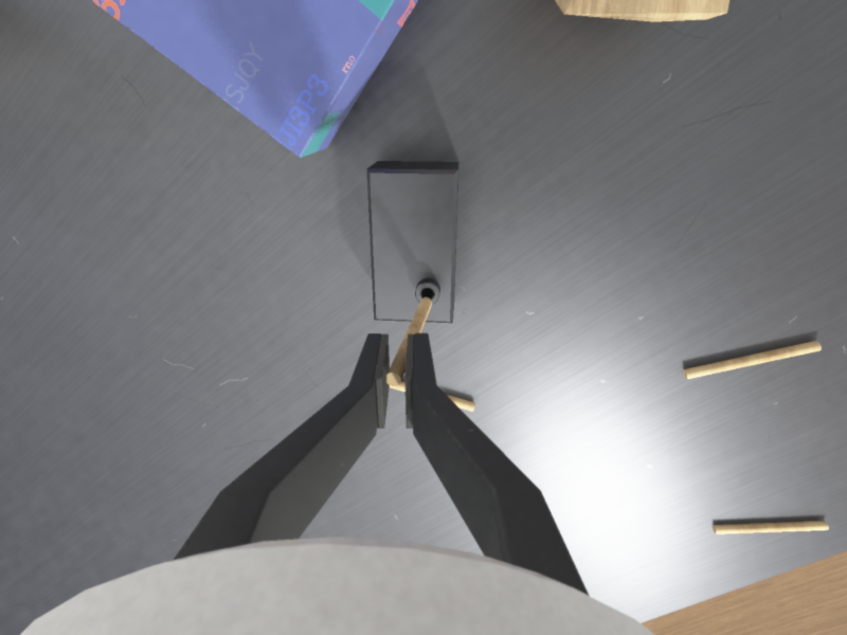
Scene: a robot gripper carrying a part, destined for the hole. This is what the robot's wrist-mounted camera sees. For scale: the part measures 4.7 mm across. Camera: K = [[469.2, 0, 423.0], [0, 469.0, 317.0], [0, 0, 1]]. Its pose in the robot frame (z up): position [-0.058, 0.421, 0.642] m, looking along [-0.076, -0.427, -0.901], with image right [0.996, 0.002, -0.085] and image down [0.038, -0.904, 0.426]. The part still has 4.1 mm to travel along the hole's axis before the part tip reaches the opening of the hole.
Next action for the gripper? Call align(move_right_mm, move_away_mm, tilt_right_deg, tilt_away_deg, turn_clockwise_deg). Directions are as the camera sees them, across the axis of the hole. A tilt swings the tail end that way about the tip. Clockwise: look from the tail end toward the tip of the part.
align(-0.3, -2.1, 5, -1, 0)

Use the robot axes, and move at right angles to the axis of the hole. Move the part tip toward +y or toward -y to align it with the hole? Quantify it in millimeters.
+y, 2.1 mm

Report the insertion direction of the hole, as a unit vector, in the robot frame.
[0.00, 0.00, -1.00]

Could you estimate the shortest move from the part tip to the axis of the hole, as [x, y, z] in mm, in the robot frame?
[0.1, 2.1, 0.0]

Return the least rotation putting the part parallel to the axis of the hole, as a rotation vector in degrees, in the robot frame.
[0, 5, 0]
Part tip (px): (426, 303)
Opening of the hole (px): (427, 294)
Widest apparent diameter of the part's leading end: 12 px
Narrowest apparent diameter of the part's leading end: 10 px
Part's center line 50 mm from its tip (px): (399, 365)
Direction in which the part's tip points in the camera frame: [0.17, -0.42, 0.89]
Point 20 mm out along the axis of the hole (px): (423, 314)
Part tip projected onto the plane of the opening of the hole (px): (427, 299)
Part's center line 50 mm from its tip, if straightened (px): (413, 367)
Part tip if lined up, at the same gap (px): (426, 298)
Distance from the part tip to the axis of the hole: 2.1 mm
